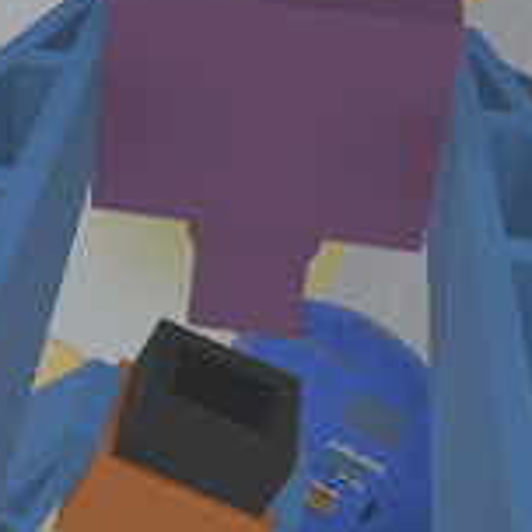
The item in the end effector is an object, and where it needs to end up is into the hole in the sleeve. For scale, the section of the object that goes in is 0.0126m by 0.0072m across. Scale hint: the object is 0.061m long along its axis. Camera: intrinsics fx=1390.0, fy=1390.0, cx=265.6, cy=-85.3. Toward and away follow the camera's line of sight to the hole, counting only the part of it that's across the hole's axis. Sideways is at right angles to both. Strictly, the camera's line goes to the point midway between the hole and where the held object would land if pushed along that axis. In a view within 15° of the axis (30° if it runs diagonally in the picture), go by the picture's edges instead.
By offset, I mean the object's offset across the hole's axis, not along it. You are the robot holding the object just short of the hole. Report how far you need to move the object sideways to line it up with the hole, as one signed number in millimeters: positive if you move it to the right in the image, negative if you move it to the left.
+3.3 mm
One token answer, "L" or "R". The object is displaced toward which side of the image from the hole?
L
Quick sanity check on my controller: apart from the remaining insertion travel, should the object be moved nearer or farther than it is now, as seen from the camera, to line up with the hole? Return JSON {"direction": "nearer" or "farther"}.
{"direction": "farther"}
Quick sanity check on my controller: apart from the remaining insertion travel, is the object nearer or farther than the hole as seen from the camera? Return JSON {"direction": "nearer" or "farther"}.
{"direction": "nearer"}
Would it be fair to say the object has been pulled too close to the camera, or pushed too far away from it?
pulled
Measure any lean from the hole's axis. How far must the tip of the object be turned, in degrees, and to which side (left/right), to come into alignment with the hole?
19 degrees, left
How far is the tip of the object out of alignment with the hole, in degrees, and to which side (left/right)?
19 degrees, right
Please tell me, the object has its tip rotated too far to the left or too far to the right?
Too far to the right.
